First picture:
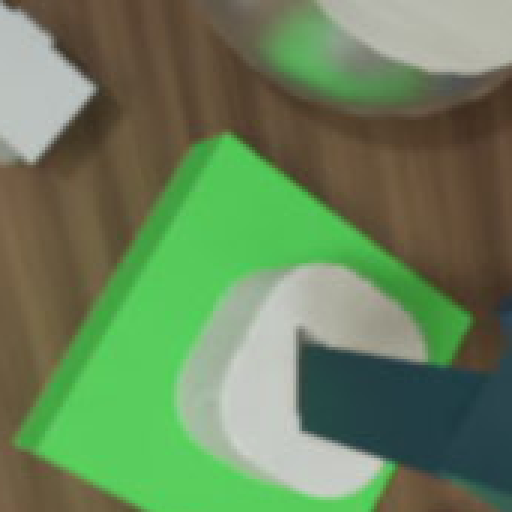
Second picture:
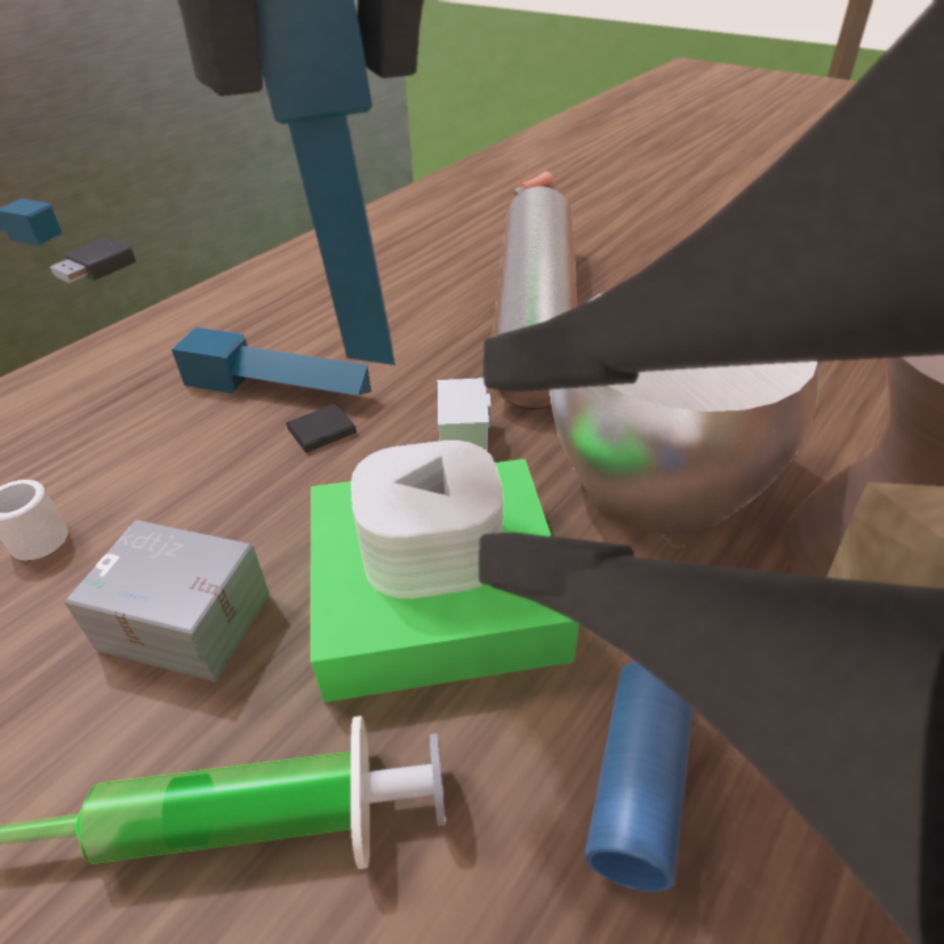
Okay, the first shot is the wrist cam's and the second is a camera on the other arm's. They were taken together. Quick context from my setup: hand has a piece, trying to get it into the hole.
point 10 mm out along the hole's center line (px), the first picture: x=351, y=372
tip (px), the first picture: x=325, y=387
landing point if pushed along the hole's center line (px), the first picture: x=244, y=380
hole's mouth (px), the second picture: x=428, y=477
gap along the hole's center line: 27.7 mm
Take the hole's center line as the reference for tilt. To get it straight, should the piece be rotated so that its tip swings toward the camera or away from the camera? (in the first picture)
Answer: Toward the camera
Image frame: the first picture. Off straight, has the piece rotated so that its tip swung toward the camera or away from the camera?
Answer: Away from the camera
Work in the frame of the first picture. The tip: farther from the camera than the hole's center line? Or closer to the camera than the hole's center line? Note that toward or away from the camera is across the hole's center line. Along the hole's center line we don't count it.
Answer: closer
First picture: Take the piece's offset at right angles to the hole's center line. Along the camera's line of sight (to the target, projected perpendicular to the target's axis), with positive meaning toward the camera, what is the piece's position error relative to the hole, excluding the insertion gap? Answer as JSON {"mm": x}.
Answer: {"mm": 12.3}
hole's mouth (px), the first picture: x=321, y=370
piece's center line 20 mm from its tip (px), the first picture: x=395, y=405
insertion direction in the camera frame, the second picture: [0.03, 0.74, 0.67]
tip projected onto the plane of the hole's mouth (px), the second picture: x=391, y=453
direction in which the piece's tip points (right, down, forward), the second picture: [0.09, 0.73, 0.68]
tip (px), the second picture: x=377, y=353
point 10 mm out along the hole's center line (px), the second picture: x=425, y=443
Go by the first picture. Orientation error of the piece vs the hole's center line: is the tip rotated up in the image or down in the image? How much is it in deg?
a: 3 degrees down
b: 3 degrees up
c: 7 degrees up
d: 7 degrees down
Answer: b
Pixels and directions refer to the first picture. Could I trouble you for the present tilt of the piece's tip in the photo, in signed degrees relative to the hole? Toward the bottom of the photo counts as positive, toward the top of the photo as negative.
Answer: -3°
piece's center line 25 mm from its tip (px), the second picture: x=353, y=239
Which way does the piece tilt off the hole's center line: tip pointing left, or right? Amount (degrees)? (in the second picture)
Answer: 4 degrees right
